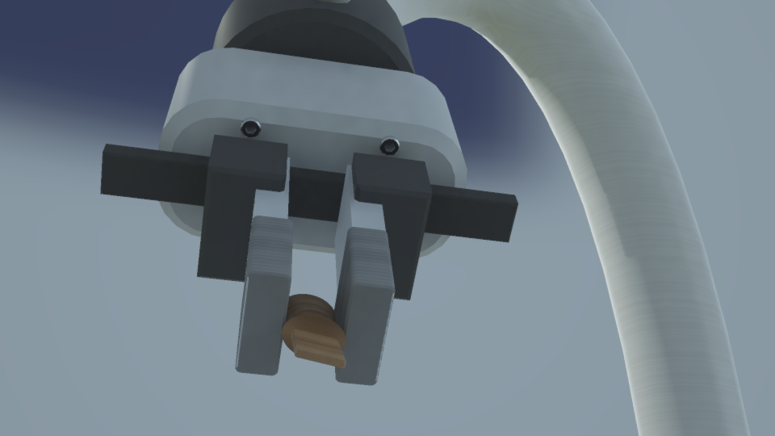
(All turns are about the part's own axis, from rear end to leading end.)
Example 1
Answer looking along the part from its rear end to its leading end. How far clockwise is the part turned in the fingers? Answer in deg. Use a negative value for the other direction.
-8
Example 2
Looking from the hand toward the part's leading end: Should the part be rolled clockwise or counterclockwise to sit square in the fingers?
clockwise
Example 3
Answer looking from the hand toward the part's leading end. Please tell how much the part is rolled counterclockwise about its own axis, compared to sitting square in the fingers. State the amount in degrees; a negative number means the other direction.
+8
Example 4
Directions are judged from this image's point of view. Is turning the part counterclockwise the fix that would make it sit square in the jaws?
yes
